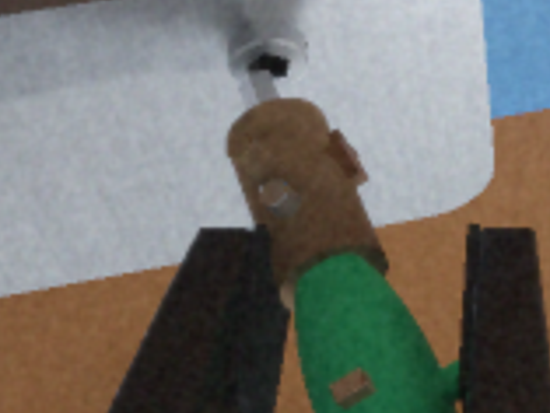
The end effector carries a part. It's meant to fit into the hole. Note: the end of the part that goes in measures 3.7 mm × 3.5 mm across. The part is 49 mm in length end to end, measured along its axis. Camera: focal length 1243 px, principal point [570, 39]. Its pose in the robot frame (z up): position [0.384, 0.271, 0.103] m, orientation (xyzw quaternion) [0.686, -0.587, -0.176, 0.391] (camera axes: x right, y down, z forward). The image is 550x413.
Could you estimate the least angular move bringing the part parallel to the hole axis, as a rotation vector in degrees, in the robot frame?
[-12, -3, 0]
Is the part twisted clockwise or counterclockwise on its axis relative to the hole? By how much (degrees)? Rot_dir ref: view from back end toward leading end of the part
Can't tell exactly from this view: probably between 1.0° counterclockwise and 37.0° counterclockwise. I'd look again from closer, or from another side.
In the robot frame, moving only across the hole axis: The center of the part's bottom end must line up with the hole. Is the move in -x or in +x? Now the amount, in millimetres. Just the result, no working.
+x, 0.1 mm
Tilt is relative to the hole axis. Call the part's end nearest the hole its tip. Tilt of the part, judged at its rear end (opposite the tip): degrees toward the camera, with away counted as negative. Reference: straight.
1.8°
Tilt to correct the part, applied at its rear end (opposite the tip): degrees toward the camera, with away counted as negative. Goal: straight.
-1.8°
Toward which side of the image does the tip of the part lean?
Left
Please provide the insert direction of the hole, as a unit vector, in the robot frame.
[0.00, 0.00, -1.00]
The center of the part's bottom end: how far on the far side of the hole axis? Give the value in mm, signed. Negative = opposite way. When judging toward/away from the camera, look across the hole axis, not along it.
-0.1
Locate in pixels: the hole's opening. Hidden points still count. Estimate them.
[269, 67]
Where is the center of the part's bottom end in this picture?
[256, 81]
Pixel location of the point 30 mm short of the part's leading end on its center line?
[350, 317]
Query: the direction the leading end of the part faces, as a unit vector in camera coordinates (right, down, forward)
[-0.43, -0.69, 0.59]
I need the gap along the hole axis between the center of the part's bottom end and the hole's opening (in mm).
1.8 mm
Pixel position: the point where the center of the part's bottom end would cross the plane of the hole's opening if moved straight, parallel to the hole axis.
[255, 67]
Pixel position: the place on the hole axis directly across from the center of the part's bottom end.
[270, 80]
